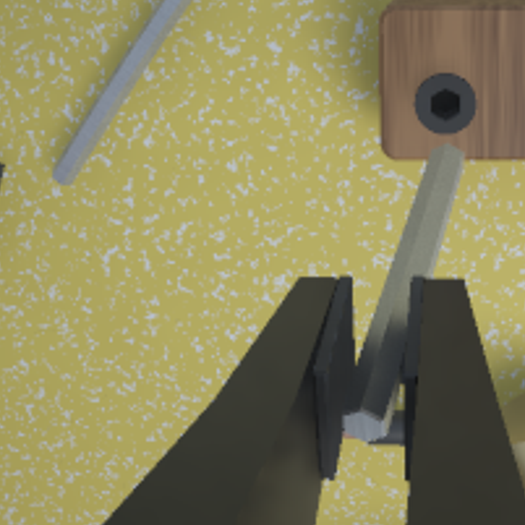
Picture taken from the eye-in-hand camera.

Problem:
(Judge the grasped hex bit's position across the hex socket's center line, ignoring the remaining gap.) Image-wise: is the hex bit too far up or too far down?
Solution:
Too far down
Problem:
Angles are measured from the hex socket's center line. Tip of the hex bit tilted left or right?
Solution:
Right
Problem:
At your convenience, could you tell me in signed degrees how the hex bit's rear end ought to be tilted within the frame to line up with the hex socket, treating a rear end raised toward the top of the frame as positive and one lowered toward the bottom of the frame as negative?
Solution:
+17°
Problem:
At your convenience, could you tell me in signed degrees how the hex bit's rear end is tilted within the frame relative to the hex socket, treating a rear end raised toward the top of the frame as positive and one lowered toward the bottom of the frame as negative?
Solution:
-17°
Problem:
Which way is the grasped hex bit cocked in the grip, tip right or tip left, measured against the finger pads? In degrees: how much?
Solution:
right, 10 degrees
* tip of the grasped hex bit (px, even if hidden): [447, 157]
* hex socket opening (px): [445, 104]
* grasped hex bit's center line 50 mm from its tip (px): [400, 307]
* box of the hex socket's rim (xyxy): [431, 89, 459, 119]
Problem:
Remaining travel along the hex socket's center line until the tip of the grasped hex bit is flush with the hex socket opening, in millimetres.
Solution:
Unclear from nearly end-on: about 32 to 55 mm. A side view would help.
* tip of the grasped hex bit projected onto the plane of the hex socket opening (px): [447, 121]
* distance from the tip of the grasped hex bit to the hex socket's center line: 4.5 mm
